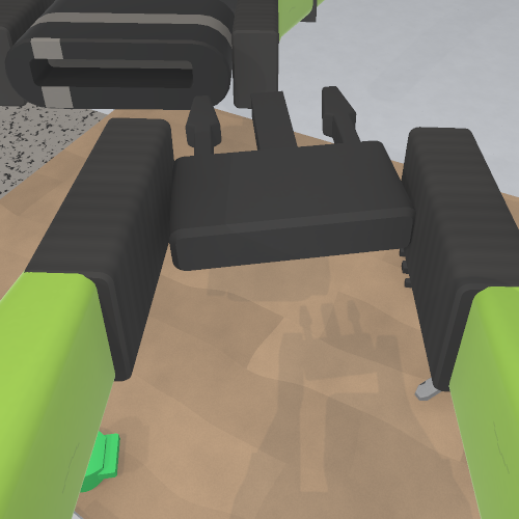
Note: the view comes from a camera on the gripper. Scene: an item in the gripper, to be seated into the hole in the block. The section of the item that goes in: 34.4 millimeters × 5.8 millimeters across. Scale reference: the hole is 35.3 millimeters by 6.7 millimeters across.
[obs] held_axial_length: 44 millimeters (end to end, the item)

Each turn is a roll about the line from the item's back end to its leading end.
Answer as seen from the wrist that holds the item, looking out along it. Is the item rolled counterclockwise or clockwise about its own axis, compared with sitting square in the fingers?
Counterclockwise

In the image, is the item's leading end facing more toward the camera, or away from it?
Away

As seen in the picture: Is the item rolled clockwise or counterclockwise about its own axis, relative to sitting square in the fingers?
Counterclockwise
